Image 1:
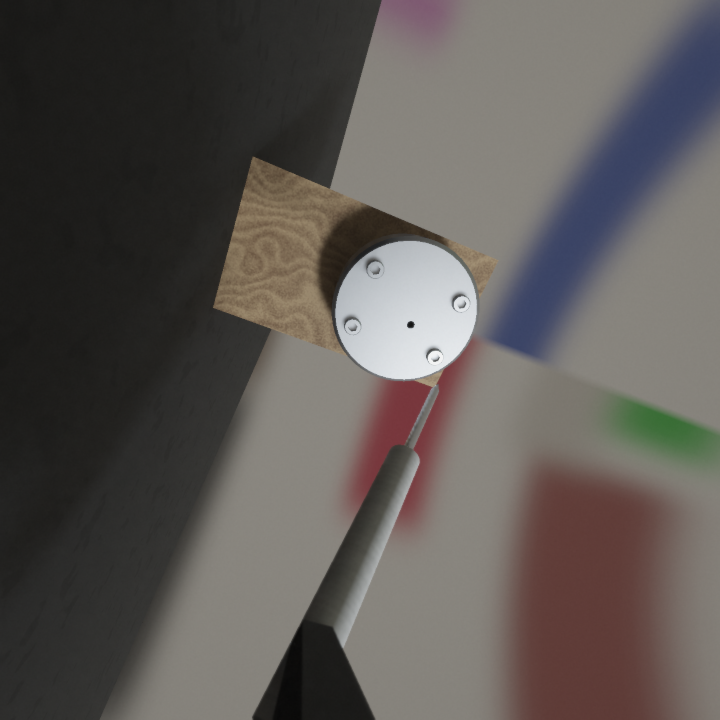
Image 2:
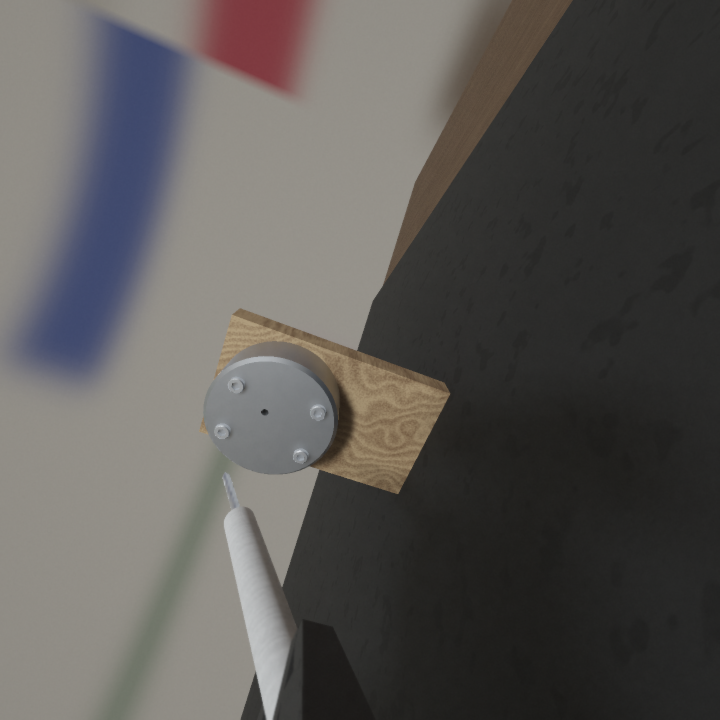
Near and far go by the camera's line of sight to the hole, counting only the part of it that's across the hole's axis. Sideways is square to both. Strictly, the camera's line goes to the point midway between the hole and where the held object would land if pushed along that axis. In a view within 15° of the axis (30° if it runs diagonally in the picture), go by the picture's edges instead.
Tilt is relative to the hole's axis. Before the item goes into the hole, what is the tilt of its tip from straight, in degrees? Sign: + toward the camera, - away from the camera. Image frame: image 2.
-23°
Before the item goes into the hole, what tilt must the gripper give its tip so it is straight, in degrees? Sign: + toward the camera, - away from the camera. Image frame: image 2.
+23°
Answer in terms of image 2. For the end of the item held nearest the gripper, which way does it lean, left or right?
right
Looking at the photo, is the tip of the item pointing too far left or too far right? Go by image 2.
It's pointing too far left.
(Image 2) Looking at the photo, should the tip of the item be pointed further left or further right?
It should be pointed further right.
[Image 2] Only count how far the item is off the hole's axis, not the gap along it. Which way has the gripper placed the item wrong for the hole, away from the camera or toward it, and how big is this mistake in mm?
Toward the camera, 3.1 mm.
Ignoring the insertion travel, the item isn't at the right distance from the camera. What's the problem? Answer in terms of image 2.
It's too close to the camera.
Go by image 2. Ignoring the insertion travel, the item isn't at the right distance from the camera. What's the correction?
Move it farther from the camera.
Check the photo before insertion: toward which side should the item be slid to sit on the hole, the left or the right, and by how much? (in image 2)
The right, 3.3 mm
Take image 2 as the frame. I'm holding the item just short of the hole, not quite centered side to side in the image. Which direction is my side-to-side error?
Leftward.
